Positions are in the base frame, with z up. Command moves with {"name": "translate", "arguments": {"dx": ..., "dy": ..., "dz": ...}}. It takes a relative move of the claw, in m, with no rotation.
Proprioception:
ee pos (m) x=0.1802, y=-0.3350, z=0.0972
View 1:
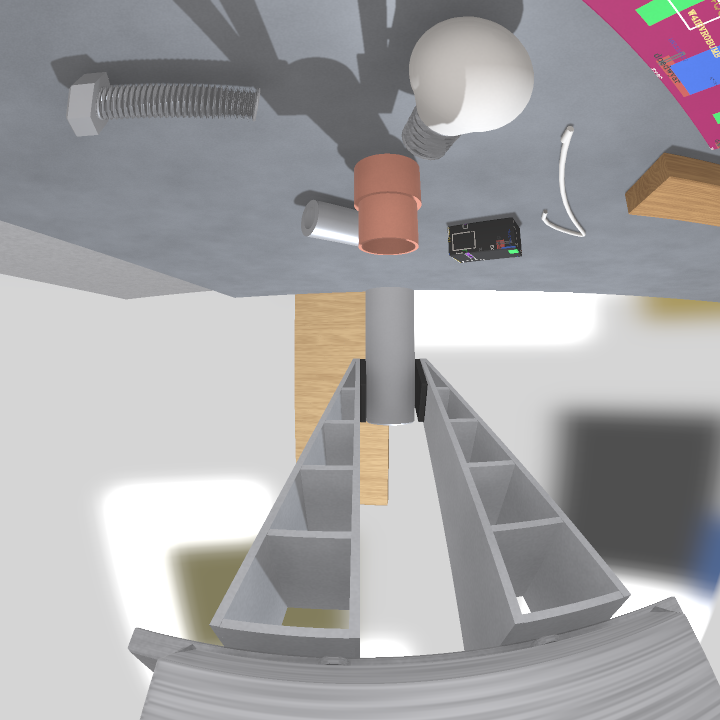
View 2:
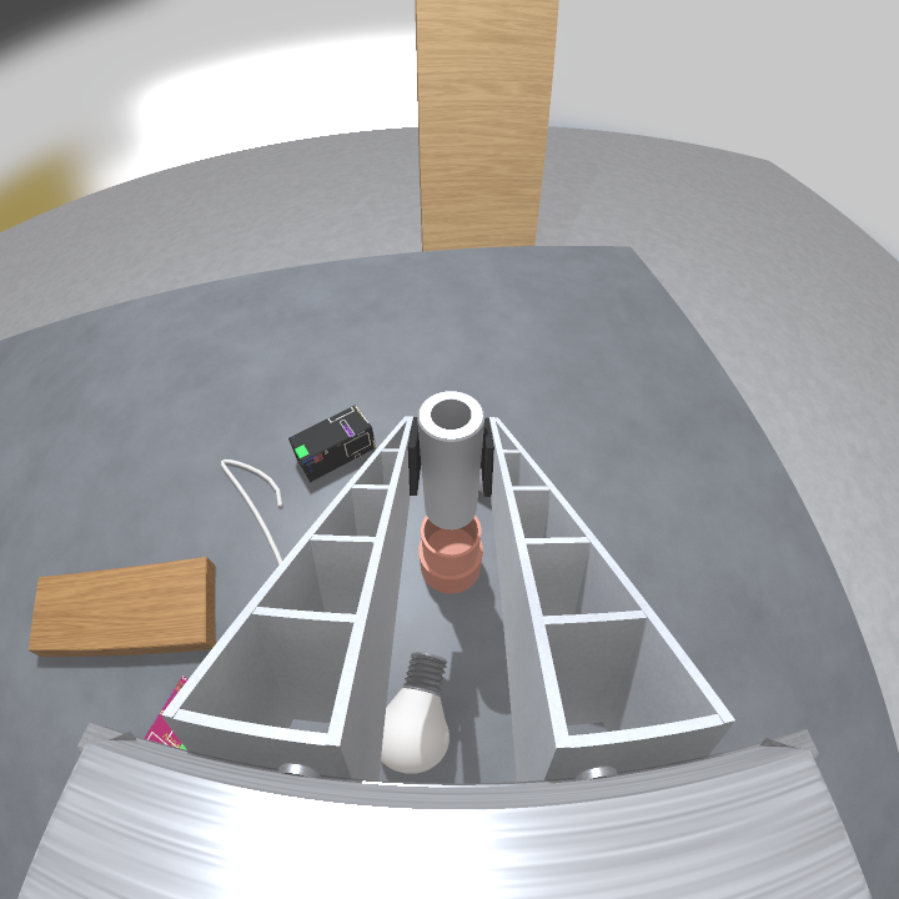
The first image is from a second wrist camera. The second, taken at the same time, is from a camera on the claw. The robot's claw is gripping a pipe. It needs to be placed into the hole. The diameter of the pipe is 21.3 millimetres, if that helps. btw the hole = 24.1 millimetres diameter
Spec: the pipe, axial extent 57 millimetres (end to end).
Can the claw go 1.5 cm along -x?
{"name": "translate", "arguments": {"dx": -0.0150, "dy": 0.0000, "dz": 0.0000}}
